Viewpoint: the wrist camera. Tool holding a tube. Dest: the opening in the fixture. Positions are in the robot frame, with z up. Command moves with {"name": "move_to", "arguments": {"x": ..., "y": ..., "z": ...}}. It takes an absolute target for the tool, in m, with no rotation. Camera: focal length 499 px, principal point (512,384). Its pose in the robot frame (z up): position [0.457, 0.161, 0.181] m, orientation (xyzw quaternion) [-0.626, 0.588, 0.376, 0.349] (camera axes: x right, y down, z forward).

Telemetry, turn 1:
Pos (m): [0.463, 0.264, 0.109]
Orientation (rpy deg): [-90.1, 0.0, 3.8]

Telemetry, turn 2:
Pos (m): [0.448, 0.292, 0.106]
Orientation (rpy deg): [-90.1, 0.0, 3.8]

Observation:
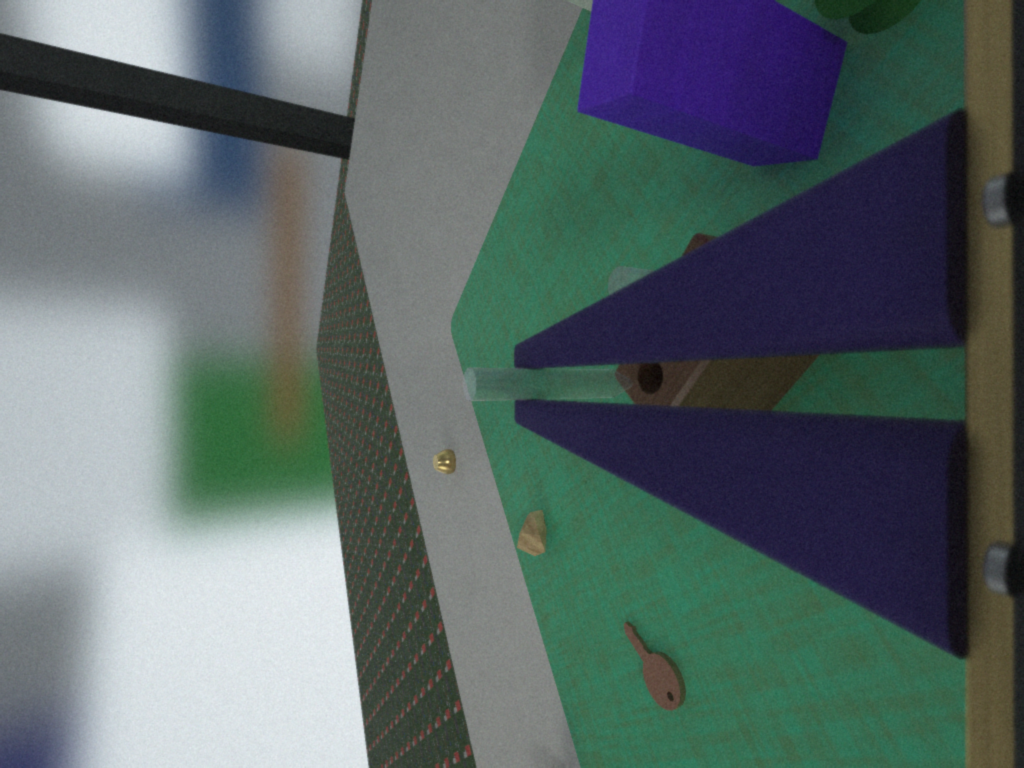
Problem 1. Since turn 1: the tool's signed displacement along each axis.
[-0.015, 0.028, -0.003]
